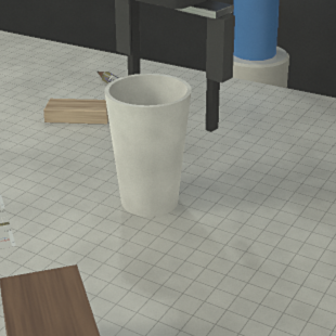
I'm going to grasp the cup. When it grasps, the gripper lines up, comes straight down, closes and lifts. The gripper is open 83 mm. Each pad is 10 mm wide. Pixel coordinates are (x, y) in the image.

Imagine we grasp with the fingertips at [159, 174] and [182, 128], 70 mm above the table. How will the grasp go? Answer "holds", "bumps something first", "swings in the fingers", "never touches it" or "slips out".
bumps something first
